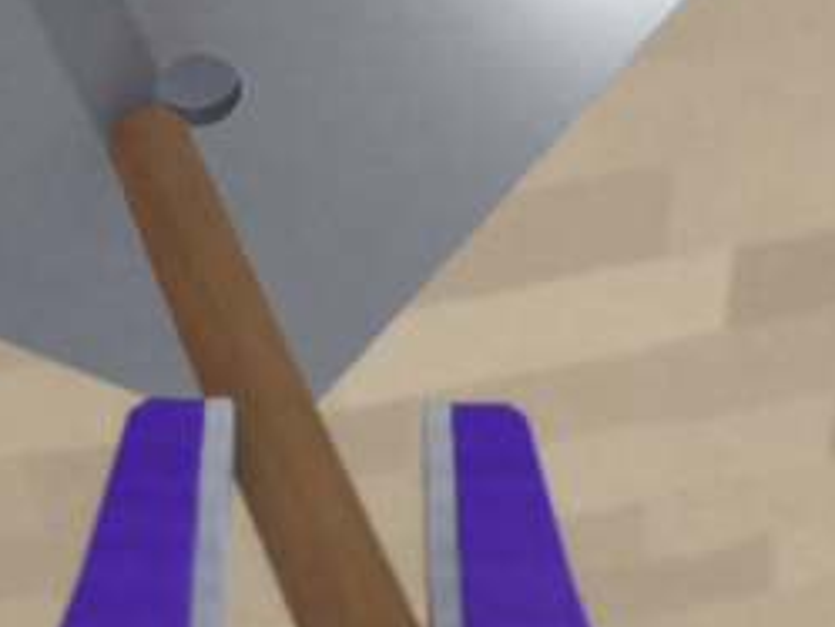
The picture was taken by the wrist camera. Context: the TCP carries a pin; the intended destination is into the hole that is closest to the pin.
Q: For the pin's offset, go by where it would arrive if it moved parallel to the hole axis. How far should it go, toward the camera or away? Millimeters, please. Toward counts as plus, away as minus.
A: +3 mm
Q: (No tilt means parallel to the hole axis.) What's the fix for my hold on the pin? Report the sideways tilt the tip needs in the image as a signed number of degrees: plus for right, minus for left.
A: 10°
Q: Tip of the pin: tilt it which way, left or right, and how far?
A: 10° to the right
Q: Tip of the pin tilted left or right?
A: Left
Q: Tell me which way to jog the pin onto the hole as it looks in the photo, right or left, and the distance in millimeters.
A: Right, 4 millimeters
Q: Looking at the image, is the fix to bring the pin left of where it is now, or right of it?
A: The fix is to bring it right.
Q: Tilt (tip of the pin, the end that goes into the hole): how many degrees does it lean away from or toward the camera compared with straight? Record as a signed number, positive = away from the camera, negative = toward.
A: 2°
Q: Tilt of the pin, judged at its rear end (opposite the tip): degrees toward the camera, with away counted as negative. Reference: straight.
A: 2°
